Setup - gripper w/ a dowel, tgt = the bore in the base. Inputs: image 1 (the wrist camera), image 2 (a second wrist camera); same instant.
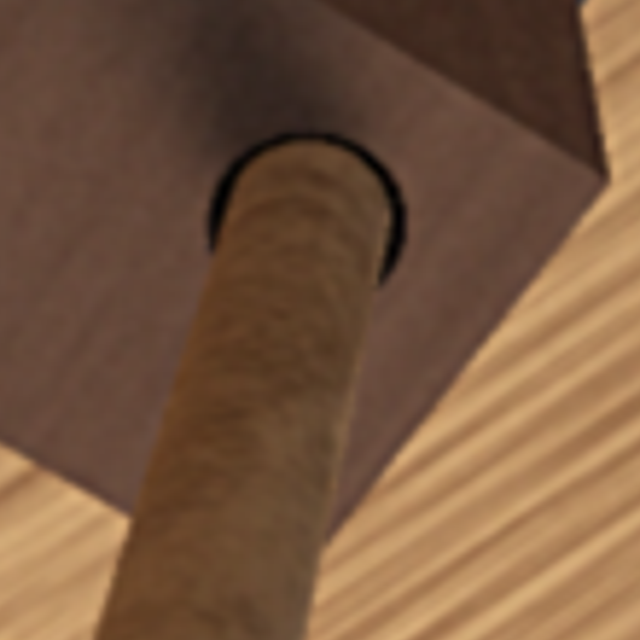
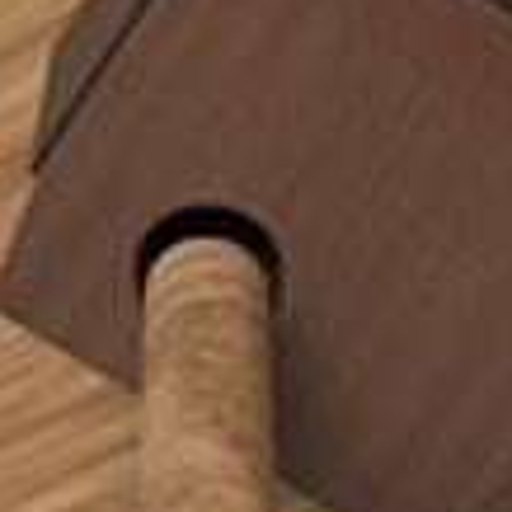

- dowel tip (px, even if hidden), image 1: (310, 212)
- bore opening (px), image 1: (307, 224)
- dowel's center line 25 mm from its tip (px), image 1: (264, 391)
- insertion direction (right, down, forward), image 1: [0.04, -0.45, 0.89]
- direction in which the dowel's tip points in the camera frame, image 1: [0.13, -0.39, 0.91]
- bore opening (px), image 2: (208, 274)
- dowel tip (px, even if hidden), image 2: (206, 290)
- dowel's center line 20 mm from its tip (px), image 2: (206, 415)
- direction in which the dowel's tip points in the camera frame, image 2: [-0.06, -0.40, 0.92]
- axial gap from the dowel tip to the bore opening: 0.6 mm
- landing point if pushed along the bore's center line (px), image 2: (207, 286)
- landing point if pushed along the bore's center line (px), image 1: (310, 208)
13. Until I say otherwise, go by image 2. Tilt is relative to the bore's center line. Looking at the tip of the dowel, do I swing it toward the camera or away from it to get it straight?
Away
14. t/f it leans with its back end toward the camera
false
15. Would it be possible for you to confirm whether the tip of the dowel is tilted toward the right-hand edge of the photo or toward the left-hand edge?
It is tilted toward the left-hand edge.
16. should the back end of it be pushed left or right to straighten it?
left
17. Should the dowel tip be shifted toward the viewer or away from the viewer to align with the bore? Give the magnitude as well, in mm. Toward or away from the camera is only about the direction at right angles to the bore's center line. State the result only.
1.1 mm toward
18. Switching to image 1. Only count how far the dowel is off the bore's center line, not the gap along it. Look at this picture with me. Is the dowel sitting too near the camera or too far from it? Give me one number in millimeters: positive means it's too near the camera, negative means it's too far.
+1.1 mm
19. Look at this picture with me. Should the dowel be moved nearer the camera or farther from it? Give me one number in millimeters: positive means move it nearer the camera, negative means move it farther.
-1.1 mm
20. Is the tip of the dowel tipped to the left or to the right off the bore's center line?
right
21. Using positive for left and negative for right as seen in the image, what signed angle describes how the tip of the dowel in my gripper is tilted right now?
-5°
